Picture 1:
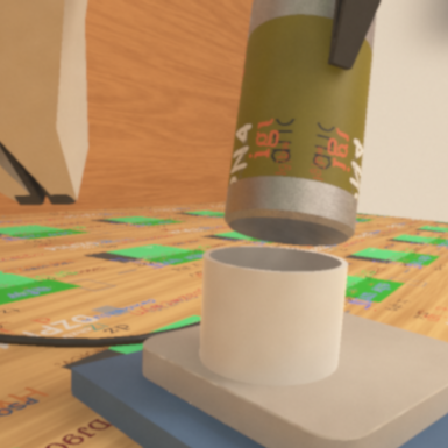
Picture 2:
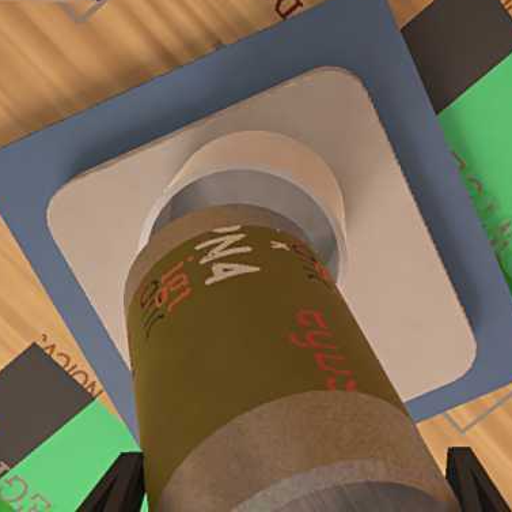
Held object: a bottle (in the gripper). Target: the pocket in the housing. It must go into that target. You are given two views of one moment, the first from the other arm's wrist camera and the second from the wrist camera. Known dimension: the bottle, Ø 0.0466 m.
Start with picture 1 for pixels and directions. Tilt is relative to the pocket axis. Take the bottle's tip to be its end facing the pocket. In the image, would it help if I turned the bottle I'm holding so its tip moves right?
Yes
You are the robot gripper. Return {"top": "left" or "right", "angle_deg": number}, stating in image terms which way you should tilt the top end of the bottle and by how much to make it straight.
{"top": "left", "angle_deg": 3}
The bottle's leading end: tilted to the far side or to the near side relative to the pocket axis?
Near side
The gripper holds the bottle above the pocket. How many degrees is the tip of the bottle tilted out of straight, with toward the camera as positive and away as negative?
+20°
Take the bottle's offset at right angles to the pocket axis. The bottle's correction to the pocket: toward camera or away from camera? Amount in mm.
Away from camera, 2.2 mm.
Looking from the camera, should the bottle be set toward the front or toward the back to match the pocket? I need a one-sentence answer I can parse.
It should be set toward the back.
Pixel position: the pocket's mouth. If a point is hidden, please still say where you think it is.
(275, 257)
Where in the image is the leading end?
(288, 233)
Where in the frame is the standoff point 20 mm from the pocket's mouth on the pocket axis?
(279, 202)
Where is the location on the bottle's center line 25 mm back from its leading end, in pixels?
(296, 165)
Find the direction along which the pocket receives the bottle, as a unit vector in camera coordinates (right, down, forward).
[-0.07, 0.97, 0.22]
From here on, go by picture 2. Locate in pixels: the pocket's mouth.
(243, 262)
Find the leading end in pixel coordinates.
(224, 287)
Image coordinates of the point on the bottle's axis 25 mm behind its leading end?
(245, 349)
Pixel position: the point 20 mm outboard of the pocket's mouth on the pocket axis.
(234, 294)
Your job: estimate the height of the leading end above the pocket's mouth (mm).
9.5
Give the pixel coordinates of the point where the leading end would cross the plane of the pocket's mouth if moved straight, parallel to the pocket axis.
(229, 272)
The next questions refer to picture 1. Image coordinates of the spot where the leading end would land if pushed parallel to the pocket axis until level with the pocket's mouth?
(286, 259)
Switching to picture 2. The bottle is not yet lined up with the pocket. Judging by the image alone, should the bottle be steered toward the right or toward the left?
Toward the right
